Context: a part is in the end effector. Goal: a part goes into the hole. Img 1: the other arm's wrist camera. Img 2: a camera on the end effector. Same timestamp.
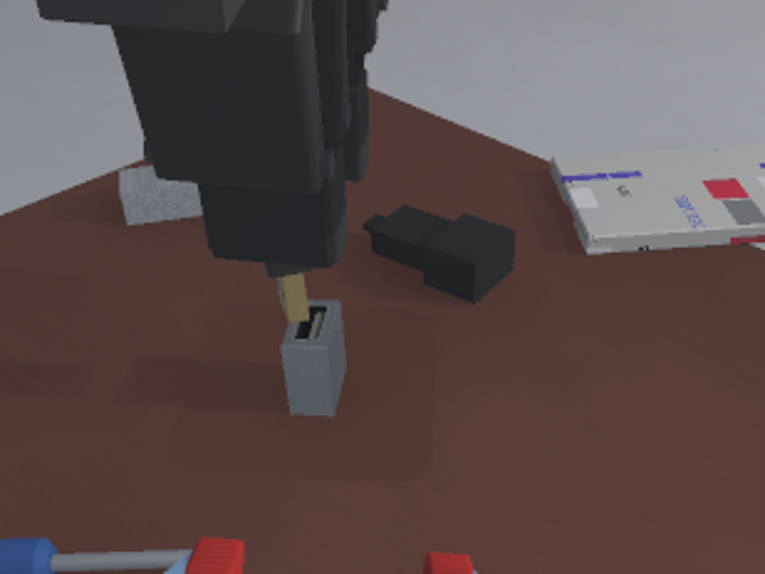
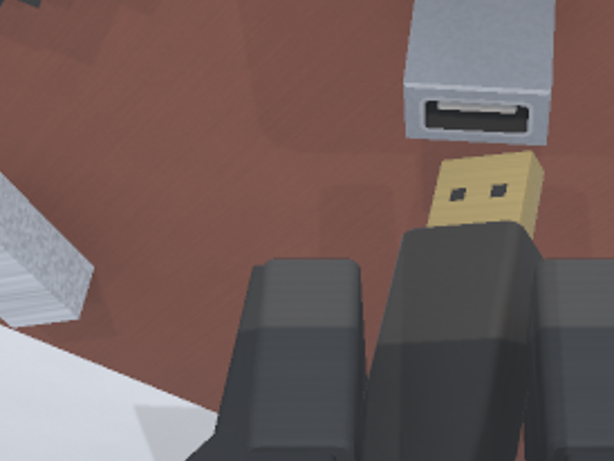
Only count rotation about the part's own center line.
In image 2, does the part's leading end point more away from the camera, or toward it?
Away
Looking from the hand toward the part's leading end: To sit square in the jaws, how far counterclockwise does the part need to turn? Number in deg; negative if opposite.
-25
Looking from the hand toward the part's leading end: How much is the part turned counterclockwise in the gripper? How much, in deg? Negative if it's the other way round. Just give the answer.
25
